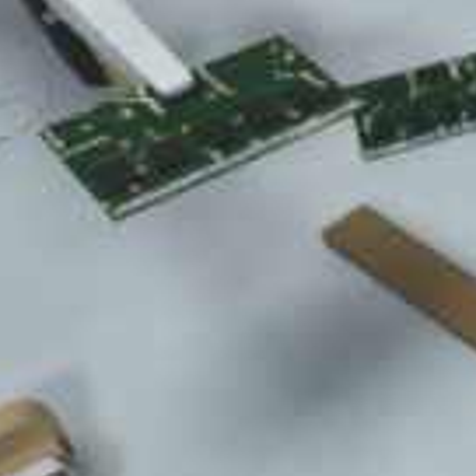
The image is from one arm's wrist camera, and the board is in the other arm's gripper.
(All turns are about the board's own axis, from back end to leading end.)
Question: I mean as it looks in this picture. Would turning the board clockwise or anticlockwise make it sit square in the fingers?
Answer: Anticlockwise
